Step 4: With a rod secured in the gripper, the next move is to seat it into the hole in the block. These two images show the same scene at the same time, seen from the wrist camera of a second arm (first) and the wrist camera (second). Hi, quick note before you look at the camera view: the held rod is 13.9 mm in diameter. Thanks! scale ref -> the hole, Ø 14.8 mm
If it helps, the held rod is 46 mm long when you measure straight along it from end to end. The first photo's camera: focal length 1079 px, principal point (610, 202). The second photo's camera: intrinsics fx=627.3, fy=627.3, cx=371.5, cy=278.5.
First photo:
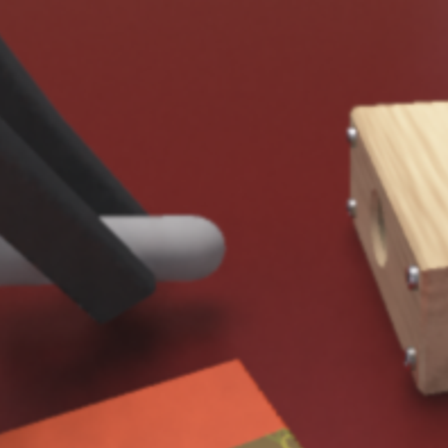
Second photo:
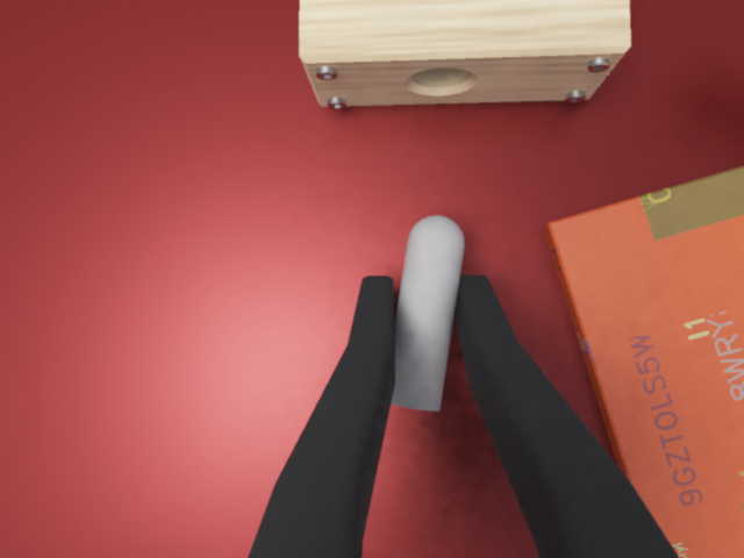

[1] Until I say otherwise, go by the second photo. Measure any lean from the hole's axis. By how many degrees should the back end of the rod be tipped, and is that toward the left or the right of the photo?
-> 9°, toward the right.

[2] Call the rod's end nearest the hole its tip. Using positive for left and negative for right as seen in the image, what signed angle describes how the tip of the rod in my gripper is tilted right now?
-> -9°

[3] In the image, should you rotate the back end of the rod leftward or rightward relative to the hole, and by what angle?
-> Rightward, 9°

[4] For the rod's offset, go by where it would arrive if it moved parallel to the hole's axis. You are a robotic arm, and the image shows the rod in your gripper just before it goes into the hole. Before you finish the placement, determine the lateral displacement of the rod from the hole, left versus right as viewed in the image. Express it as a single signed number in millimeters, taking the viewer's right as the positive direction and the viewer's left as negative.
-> -0.7 mm

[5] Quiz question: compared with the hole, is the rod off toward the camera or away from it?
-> Away from it
